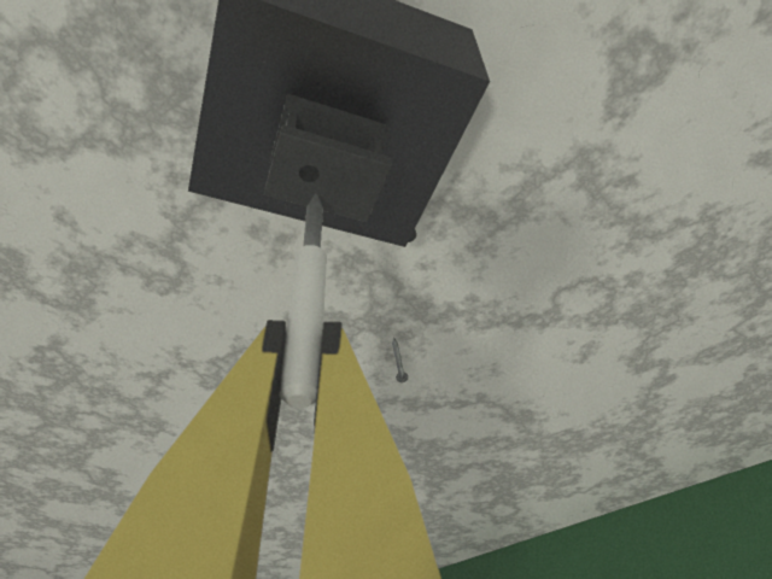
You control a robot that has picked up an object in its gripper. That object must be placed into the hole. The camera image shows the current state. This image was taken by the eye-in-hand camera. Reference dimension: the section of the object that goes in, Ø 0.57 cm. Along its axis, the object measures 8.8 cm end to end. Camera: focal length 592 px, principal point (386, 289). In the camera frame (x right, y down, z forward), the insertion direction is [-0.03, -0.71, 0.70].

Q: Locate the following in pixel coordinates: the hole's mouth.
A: (309, 173)
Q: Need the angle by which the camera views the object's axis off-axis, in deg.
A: 36
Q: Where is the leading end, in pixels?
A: (316, 194)
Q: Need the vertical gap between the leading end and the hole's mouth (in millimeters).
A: 3.4
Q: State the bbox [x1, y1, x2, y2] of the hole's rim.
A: [298, 165, 319, 182]
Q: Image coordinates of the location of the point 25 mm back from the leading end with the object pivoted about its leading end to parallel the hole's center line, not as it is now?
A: (312, 240)
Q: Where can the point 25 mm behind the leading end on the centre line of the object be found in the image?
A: (312, 240)
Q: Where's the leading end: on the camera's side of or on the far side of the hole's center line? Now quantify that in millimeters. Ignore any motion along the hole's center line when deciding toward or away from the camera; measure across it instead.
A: 6.0 mm to the far side
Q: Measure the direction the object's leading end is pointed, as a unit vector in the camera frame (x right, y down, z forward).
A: [-0.03, -0.71, 0.70]
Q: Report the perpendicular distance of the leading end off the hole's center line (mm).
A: 6.8
